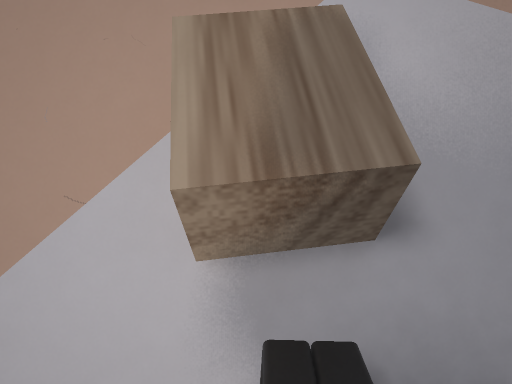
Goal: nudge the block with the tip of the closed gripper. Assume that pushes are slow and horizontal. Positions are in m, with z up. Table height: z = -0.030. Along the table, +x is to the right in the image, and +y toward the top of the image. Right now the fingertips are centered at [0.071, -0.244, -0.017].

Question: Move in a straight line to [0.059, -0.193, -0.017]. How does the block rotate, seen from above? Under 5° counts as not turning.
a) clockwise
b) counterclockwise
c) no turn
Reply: a

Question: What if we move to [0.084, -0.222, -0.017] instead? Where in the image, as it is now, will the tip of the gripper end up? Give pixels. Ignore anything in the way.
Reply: [355, 268]

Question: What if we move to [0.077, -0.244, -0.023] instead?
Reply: [333, 378]
